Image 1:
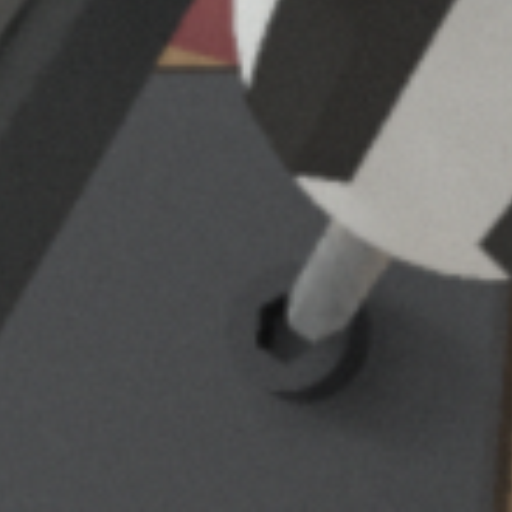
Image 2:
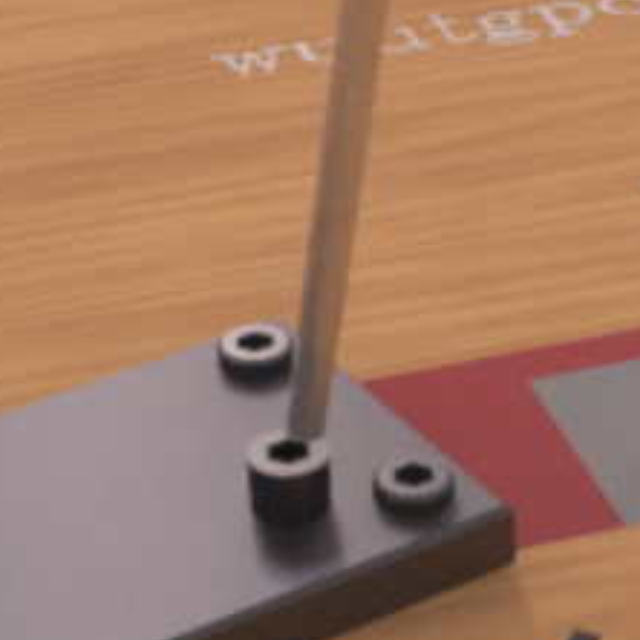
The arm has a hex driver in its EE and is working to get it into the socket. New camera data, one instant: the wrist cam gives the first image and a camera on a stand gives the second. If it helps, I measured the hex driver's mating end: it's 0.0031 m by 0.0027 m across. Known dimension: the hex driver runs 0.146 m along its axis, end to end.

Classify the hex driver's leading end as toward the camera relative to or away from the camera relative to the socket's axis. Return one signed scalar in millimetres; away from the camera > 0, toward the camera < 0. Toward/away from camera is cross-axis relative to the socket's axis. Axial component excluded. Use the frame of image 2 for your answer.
-1.5
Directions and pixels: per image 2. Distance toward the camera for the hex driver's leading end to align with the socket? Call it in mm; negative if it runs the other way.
-1.5
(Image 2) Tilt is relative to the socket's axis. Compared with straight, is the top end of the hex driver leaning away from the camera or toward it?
Toward
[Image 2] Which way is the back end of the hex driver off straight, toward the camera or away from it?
Toward the camera, by 14.5°.
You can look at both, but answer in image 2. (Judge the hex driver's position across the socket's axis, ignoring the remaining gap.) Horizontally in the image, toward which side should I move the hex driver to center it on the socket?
The left.
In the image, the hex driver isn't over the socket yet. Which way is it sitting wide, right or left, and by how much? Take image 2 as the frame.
Right, 1.3 mm
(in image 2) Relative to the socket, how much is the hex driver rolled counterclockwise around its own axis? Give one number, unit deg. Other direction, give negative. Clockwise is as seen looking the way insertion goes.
-0.2
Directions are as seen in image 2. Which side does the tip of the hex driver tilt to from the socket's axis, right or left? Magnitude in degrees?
left, 7.4 degrees
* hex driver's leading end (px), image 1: [317, 309]
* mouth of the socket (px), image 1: [289, 326]
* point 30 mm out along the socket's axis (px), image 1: [144, 234]
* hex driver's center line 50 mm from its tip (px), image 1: [414, 156]
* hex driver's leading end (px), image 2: [304, 430]
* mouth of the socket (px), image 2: [288, 451]
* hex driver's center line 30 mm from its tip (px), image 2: [347, 124]
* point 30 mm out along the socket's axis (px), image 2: [267, 89]
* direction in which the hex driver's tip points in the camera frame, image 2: [-0.14, 0.70, 0.70]
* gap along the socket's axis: 2.8 mm
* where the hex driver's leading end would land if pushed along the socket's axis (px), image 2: [306, 461]
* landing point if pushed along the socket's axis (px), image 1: [328, 317]
